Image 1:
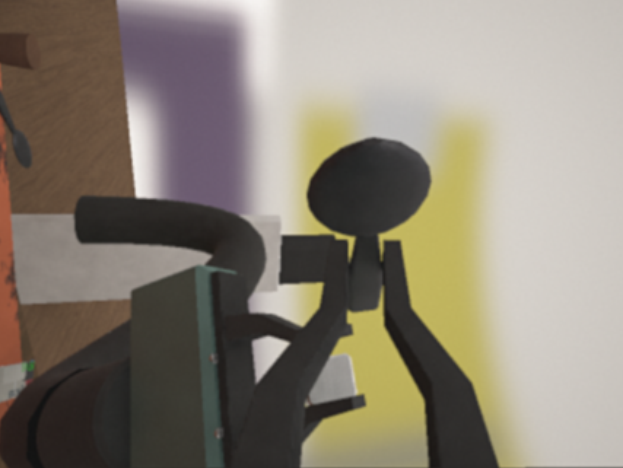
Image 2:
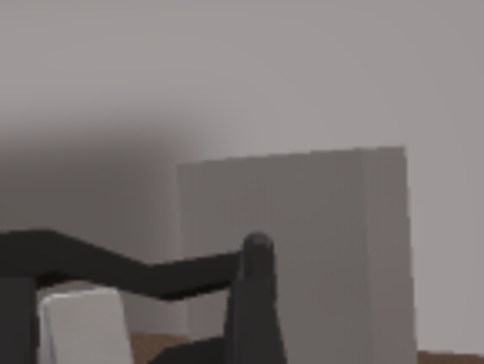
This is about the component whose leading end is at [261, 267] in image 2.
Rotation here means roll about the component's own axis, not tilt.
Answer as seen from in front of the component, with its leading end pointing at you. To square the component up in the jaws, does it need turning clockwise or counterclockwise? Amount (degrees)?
Counterclockwise, 7.8°
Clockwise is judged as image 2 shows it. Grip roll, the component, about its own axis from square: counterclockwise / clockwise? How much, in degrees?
Clockwise, 7.8°
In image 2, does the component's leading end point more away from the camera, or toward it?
Toward
